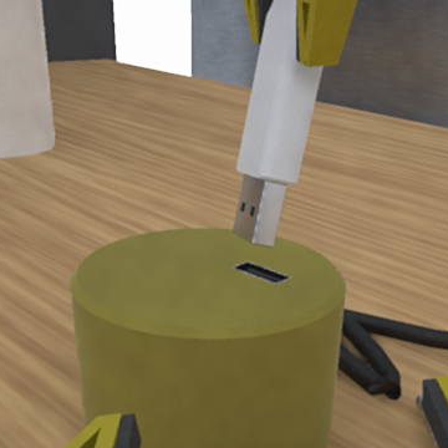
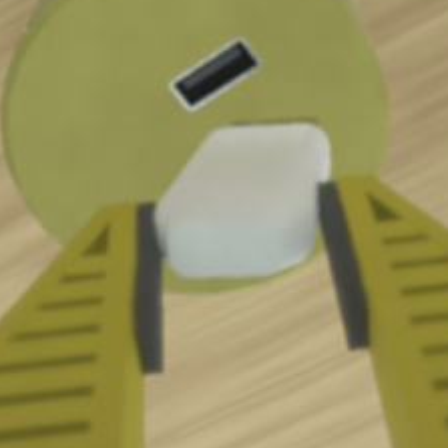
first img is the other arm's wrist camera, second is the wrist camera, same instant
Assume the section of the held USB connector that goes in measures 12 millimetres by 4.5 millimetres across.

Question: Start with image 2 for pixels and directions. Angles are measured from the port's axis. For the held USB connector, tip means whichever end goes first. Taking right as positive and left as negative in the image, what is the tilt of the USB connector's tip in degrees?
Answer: 8.5°

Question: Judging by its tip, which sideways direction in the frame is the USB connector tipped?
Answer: Right

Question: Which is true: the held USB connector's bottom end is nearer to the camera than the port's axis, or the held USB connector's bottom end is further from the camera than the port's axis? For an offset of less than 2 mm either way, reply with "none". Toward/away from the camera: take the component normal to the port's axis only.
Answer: Further

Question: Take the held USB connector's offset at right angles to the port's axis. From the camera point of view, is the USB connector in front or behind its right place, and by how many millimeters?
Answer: Behind, 4.9 mm

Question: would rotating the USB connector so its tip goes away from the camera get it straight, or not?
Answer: no

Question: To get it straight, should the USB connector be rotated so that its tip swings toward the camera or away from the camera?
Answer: Toward the camera

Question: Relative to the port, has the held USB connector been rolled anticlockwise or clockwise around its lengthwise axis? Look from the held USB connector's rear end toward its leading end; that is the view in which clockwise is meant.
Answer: Clockwise

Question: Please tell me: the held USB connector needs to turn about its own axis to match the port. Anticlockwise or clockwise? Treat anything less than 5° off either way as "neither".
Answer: Anticlockwise

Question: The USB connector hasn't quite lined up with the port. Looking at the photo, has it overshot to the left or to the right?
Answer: It has overshot to the right.

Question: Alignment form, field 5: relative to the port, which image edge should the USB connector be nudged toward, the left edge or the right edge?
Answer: Left edge

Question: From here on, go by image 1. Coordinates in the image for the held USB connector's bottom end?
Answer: (252, 240)

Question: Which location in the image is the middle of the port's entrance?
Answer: (261, 272)

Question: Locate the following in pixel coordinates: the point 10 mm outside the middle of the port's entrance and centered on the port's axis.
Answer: (263, 227)

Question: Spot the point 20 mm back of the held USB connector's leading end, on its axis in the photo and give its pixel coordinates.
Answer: (274, 135)

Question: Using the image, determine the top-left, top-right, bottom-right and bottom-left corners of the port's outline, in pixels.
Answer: (232, 267), (247, 262), (290, 277), (275, 283)

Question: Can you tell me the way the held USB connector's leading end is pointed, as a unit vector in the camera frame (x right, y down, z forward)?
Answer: [-0.22, 0.93, 0.29]

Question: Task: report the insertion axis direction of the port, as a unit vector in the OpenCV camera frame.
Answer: [-0.05, 0.87, 0.50]

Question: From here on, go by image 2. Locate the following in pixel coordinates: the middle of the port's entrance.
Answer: (215, 74)

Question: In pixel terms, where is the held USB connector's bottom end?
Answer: (276, 134)

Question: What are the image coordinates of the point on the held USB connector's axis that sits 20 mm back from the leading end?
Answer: (258, 173)

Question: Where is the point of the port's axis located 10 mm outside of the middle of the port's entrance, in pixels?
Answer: (215, 103)

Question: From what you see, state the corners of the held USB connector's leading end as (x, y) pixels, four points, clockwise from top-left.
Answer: (232, 120), (319, 116), (321, 148), (235, 152)

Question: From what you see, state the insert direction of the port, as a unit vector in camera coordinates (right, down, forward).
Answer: [-0.01, -0.47, 0.88]

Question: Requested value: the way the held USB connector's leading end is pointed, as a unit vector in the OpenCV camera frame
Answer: [0.15, -0.26, 0.95]

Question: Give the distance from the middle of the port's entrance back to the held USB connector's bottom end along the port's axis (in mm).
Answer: 10.5 mm

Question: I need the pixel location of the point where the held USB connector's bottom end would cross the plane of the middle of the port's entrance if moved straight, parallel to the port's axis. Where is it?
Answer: (273, 102)

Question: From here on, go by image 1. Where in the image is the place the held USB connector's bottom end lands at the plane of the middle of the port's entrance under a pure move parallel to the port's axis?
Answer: (250, 289)

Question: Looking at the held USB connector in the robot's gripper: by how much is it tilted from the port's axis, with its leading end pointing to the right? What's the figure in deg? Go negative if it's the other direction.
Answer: -9.9

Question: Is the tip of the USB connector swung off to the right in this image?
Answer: No.
